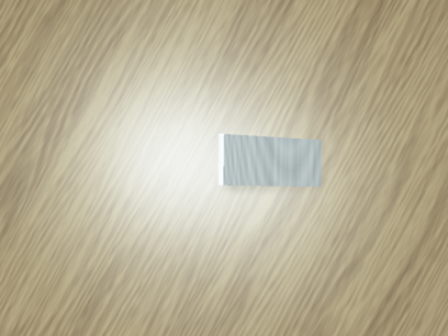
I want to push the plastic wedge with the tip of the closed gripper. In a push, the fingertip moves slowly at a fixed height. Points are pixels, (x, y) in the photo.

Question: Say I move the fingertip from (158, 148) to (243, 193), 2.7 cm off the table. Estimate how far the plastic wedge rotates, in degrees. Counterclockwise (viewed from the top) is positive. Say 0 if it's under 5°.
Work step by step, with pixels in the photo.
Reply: In the photo, it goes mostly right.
The center of mass is at (257, 161).
The push's line passes below the center of mass.
Pushing right, below the center of mass, turns it counterclockwise.
Answer: 29
